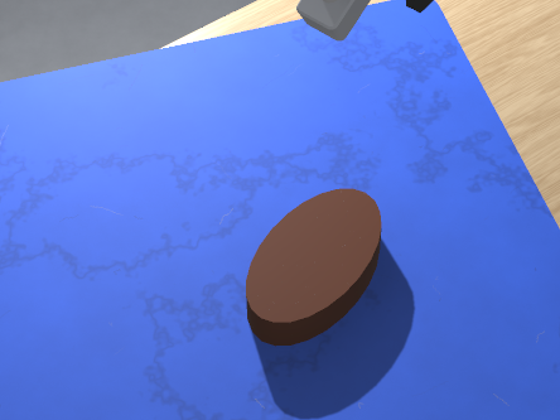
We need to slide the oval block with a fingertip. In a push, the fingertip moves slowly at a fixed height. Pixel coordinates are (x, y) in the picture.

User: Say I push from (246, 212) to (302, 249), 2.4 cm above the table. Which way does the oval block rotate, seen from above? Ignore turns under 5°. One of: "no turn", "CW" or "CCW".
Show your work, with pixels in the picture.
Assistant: In the picture, it goes mostly right.
The center of mass is at (314, 264). Projected to the push's height, it's at (314, 256).
The push's line passes through the center of mass.
Pushing right, through the center of mass, slides it with almost no turn.
Answer: no turn
